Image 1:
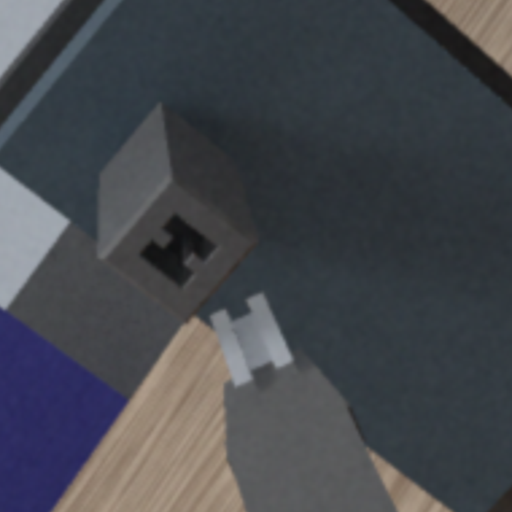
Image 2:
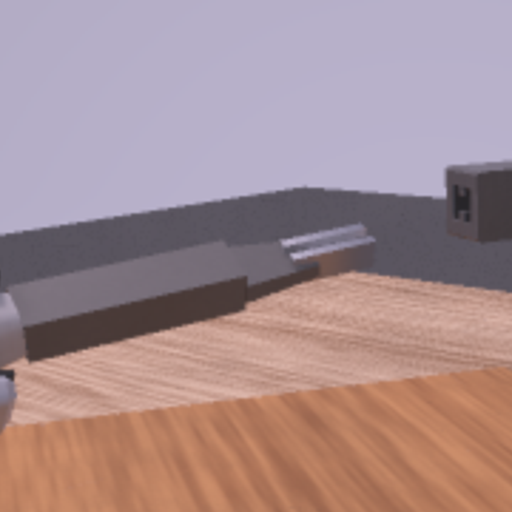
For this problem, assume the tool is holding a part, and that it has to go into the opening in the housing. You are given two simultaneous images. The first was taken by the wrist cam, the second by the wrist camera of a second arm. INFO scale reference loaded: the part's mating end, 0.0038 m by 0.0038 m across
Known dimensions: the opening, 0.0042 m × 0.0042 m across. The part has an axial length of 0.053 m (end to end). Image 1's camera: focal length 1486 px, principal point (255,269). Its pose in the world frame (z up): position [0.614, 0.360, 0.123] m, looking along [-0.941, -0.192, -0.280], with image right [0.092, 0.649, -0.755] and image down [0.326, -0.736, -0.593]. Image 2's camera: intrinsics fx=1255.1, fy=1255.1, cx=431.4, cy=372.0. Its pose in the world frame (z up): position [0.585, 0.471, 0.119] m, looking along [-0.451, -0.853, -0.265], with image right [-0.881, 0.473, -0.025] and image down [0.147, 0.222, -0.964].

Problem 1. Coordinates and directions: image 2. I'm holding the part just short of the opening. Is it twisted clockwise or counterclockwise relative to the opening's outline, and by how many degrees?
Clockwise, 27 degrees.

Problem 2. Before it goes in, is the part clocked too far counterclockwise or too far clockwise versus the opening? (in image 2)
clockwise

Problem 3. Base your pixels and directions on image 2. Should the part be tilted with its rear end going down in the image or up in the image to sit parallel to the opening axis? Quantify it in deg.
up, 6 deg

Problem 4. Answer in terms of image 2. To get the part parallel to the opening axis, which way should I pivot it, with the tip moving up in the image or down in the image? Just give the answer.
down

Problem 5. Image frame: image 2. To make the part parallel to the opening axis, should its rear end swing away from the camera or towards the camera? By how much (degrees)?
towards, 1 deg

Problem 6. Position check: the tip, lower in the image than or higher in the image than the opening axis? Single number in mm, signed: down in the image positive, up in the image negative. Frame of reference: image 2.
4

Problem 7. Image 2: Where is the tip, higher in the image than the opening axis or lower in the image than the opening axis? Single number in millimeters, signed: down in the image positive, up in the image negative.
4

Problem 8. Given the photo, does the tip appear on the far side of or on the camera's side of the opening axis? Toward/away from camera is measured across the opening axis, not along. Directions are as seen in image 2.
camera's side
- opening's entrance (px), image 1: (178,251)
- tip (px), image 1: (246,326)
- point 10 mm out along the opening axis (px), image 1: (185,297)
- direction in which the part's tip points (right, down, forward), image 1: [-0.17, -0.38, 0.91]
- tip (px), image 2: (367,244)
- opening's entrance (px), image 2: (461,204)
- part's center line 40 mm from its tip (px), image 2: (26,323)
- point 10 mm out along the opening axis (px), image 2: (388,211)
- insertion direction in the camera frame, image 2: [0.88, -0.15, 0.45]
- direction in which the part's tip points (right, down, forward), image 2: [0.87, -0.25, 0.43]
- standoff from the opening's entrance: 14 mm
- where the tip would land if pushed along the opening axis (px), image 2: (469,233)
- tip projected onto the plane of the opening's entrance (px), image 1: (230,259)

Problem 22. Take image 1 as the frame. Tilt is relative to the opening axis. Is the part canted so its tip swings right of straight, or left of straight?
Left

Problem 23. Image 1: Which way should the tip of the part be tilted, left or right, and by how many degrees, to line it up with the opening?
Right, 4 degrees
